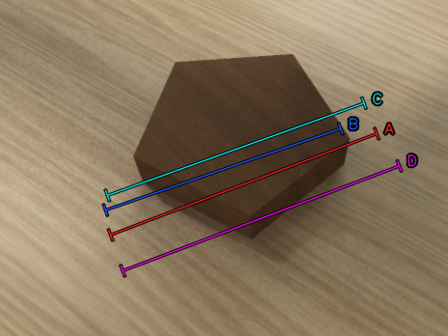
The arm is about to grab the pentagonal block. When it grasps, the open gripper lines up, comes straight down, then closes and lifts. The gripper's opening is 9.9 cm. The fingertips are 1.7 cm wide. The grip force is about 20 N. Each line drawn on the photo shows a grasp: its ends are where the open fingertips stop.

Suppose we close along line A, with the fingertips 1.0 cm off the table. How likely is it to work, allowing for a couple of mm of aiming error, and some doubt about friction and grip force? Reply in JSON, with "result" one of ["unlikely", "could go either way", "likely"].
{"result": "likely"}
